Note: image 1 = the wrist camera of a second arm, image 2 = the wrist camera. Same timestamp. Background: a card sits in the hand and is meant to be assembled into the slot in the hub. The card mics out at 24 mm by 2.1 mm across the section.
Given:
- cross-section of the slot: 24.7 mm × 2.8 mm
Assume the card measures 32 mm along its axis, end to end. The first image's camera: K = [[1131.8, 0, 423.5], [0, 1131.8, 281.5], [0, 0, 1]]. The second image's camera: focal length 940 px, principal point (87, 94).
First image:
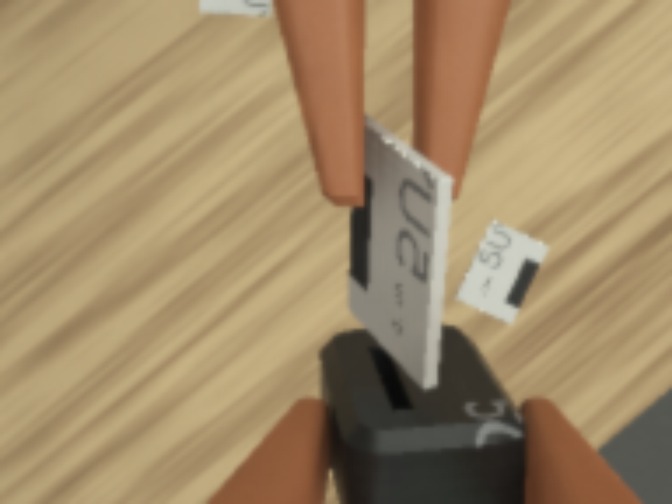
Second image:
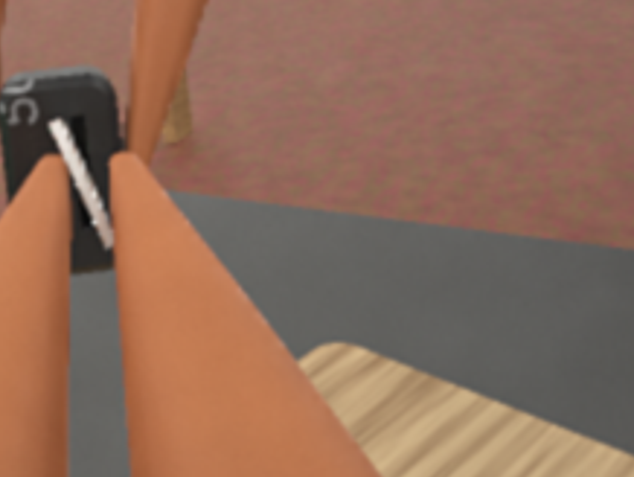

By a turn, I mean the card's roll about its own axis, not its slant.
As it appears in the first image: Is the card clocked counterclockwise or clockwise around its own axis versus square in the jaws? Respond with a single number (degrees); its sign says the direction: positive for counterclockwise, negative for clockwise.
23
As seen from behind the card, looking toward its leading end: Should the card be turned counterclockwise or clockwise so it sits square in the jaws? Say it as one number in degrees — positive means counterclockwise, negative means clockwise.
-23
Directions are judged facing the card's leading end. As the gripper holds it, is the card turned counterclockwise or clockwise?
clockwise
